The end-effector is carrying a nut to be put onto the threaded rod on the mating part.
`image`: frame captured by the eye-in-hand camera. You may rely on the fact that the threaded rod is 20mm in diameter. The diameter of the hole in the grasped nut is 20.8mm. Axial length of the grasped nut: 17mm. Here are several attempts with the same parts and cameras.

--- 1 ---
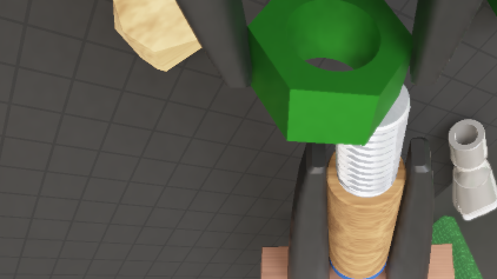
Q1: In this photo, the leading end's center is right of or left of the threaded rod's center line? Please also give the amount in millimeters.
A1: Left, 12 mm

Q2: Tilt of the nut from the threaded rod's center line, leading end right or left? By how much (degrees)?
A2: Left, 7°

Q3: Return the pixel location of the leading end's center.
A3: (325, 90)

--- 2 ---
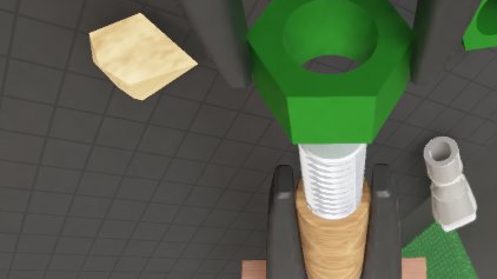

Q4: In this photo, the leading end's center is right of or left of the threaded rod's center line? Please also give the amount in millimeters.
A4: 0 mm

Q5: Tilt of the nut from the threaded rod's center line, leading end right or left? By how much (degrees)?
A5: 0°

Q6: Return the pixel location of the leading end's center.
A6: (331, 88)

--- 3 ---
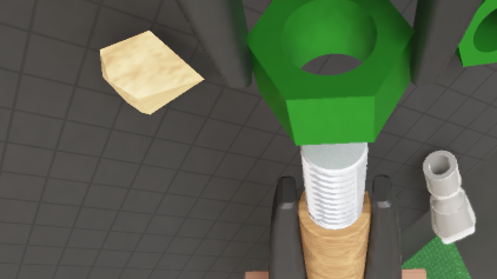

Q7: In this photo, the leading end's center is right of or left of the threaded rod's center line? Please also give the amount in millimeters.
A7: 0 mm

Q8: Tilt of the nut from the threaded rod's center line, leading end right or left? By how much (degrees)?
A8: Right, 3°

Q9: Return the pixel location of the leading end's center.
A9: (333, 88)

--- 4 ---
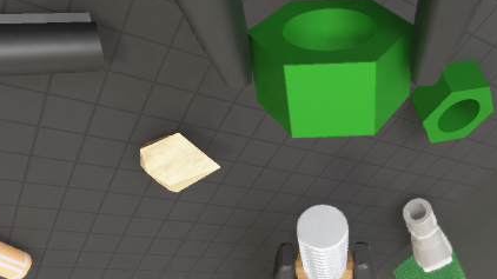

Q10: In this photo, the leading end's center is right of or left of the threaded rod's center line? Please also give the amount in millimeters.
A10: Right, 5 mm

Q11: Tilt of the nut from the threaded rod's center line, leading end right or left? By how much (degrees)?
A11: Right, 1°

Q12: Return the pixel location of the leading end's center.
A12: (333, 99)
